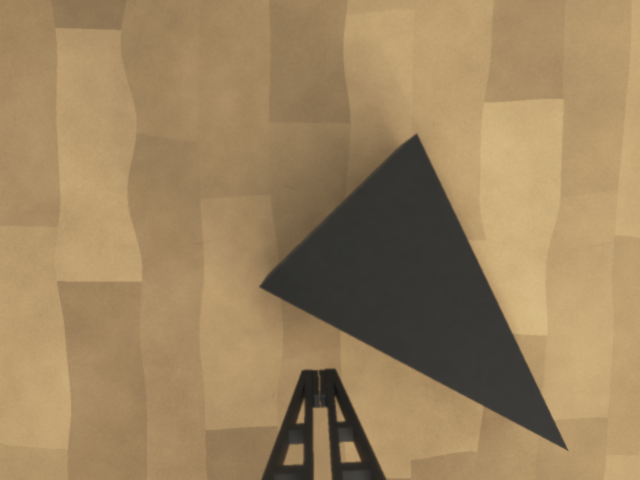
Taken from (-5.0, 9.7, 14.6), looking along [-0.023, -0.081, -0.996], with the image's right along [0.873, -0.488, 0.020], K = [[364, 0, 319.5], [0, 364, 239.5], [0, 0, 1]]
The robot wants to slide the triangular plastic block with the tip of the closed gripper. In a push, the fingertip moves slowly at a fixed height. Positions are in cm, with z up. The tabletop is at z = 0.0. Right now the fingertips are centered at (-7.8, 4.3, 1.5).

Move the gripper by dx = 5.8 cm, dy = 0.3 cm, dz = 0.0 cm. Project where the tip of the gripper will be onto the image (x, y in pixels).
(451, 292)

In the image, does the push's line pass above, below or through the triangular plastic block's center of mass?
Below it

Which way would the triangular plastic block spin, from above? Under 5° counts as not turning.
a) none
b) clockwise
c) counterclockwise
c
